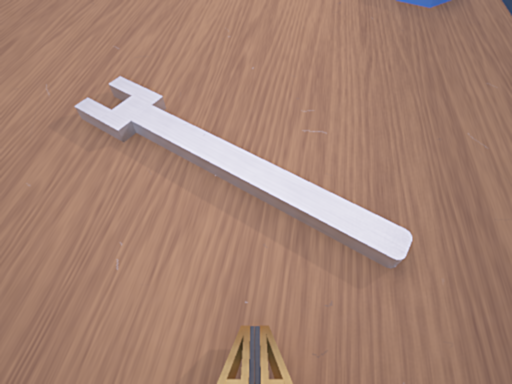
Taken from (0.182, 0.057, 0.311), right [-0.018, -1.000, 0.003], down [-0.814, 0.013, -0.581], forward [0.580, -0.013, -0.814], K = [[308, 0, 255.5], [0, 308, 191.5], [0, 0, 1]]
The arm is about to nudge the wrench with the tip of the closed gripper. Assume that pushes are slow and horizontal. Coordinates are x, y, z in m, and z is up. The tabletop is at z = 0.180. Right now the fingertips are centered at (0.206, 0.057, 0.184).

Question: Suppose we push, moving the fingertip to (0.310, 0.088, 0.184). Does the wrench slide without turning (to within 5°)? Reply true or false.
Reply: true
